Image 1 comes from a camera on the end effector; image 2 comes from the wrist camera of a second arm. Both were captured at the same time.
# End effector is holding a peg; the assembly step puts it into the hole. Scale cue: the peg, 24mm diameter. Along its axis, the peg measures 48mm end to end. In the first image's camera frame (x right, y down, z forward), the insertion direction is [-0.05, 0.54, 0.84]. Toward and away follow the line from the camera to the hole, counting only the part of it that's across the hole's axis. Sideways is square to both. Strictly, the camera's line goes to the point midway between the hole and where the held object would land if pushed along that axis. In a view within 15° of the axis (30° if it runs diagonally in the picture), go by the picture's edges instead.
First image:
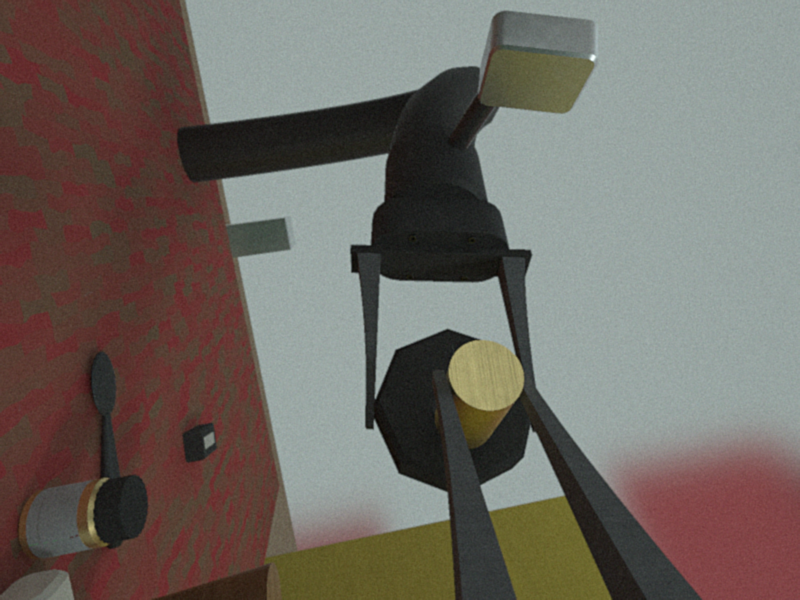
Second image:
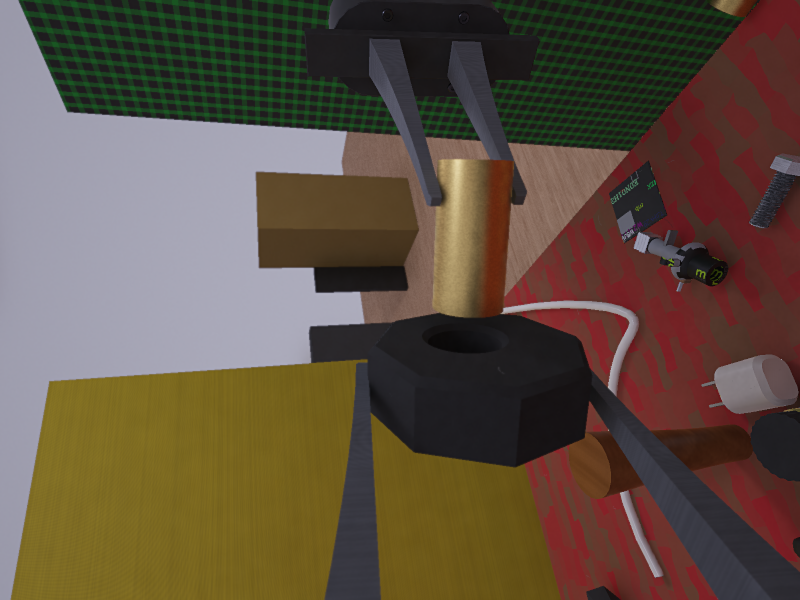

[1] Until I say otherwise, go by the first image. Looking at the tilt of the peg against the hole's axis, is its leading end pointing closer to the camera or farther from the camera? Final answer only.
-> Farther

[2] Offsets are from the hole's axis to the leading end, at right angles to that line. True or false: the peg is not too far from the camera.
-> True

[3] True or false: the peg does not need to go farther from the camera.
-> False
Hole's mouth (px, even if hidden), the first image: [465, 406]
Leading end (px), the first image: [464, 419]
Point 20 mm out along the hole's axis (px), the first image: [473, 388]
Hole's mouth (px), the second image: [465, 337]
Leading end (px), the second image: [467, 307]
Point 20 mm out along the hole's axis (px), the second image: [467, 277]
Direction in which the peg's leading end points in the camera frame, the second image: [-0.02, 0.97, 0.25]
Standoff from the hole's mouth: 7.6 mm
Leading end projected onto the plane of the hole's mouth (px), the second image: [466, 328]
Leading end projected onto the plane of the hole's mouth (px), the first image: [461, 424]
